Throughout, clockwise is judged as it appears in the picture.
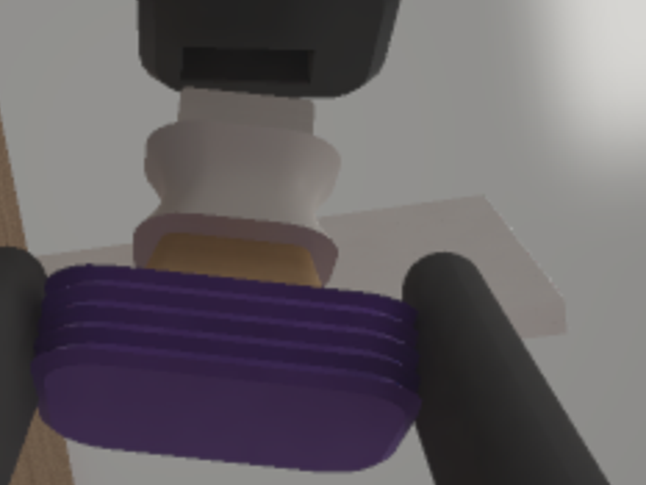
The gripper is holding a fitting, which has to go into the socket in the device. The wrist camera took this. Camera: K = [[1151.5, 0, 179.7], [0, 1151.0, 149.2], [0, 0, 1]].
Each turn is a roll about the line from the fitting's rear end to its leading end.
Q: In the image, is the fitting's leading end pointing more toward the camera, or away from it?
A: away
